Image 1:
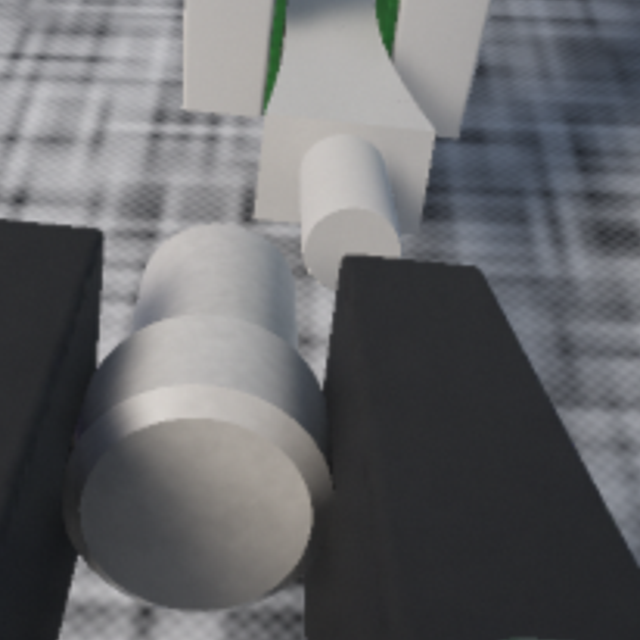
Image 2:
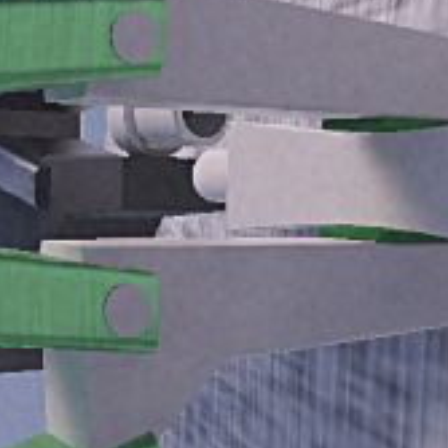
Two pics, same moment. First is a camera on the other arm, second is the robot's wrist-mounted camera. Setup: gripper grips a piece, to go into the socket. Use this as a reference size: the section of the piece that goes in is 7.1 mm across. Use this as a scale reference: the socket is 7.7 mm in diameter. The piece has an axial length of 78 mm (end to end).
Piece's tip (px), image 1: (352, 251)
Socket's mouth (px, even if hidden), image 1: (218, 292)
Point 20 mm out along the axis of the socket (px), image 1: (230, 183)
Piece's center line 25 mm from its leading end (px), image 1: (337, 127)
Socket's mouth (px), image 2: (205, 111)
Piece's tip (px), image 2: (214, 175)
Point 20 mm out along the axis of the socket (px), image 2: (272, 107)
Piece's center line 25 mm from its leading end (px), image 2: (299, 177)
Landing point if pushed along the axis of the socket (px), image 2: (195, 174)
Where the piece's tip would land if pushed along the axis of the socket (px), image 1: (357, 289)

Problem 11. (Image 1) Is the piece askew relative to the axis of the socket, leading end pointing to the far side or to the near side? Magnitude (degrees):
Far side, 2.0°

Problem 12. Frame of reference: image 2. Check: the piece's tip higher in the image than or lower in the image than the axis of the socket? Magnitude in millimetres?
Lower, 9.0 mm

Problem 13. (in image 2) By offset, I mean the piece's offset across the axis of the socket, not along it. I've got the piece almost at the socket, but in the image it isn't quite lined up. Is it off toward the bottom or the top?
bottom

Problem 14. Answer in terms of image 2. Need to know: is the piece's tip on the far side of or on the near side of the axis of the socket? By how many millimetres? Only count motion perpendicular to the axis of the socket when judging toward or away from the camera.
Near side, 1.7 mm

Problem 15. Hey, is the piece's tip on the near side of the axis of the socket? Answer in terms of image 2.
Yes
